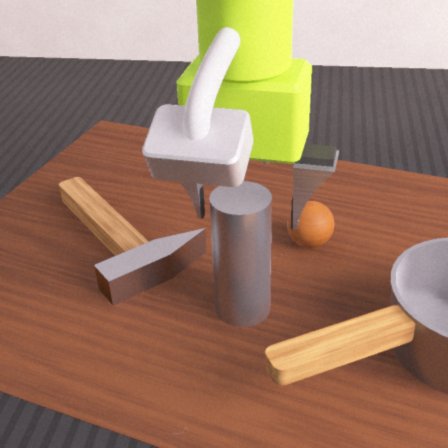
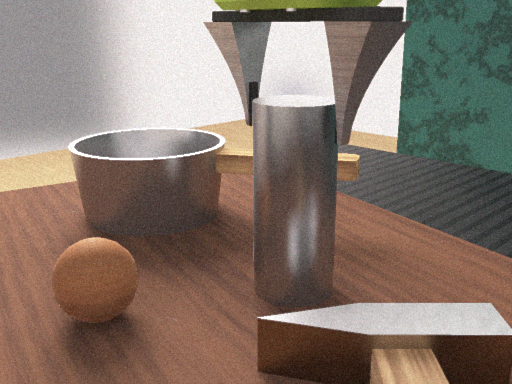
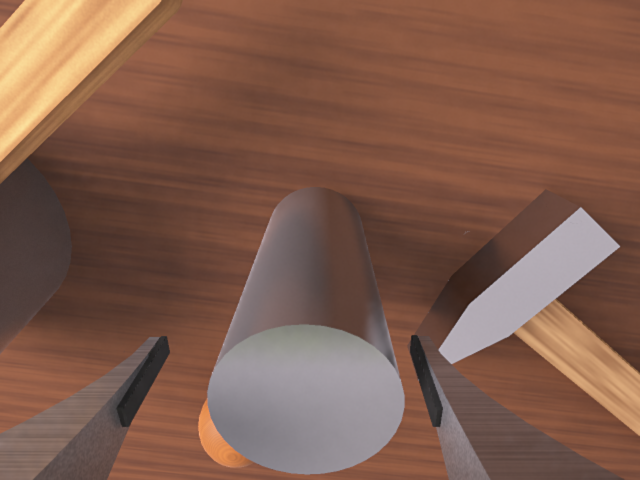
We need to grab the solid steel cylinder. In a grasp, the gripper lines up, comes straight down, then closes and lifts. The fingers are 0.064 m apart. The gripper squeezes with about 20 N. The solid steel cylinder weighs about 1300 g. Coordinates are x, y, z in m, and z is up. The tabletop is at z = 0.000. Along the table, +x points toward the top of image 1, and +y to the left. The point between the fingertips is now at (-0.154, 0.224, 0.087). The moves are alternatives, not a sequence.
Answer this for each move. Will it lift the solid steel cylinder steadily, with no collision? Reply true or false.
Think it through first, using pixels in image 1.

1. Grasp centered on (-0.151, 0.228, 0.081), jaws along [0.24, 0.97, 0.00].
Open fingertips: (198, 221) and (283, 232)
Their height above the table: 0.081 m
Way in: clear.
The fingers overlap it by 0.025 m from their tips.
Width at the pads: 0.043 m
Once gripped, the pads press on it head-on.
Weight: about 1300 g
Center of mass: (241, 255), 0.002 m horizontally from the middle of where it's gripped
The pads can hold that.
Answer: true

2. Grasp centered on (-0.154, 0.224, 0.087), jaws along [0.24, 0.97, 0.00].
Open fingertips: (204, 216) and (291, 227)
Their height above the table: 0.087 m
Way in: clear.
The fingers overlap it by 0.018 m from their tips.
Width at the pads: 0.045 m
Once gripped, the pads press on it about 5° from head-on.
Weight: about 1300 g
Center of mass: (241, 255), 0.003 m horizontally from the middle of where it's gripped
The pads can hold that.
Answer: true

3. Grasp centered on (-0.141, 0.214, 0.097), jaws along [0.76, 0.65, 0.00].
Open fingertips: (230, 183) and (291, 218)
Their height above the table: 0.097 m
Way in: clear.
The fingers overlap it by 0.008 m from their tips.
They meet a corner or a slope.
That's too steep for friction to hold.
Answer: false

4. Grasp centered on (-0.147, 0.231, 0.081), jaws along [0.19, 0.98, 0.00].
Open fingertips: (194, 220) and (280, 227)
Their height above the table: 0.081 m
Way in: clear.
The fingers overlap it by 0.024 m from their tips.
Width at the pads: 0.044 m
Once gripped, the pads press on it head-on.
Weight: about 1300 g
Center of mass: (241, 255), 0.001 m horizontally from the middle of where it's gripped
The pads can hold that.
Answer: true

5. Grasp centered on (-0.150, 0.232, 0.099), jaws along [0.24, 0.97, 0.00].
Open fingertips: (192, 199) and (279, 209)
Their height above the table: 0.099 m
Way in: clear.
The fingers overlap it by 0.006 m from their tips.
Width at the pads: 0.044 m
Once gripped, the pads press on it head-on.
Weight: about 1300 g
Center of mass: (241, 255), 0.002 m horizontally from the middle of where it's gripped
The pads can hold that.
Answer: true

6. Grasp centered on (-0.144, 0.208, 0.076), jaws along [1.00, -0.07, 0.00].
Open fingertips: (266, 252) and (267, 202)
Their height above the table: 0.076 m
Way in: clear.
The fingers overlap it by 0.030 m from their tips.
They meet a corner or a slope.
That's too steep for friction to hold.
Answer: false
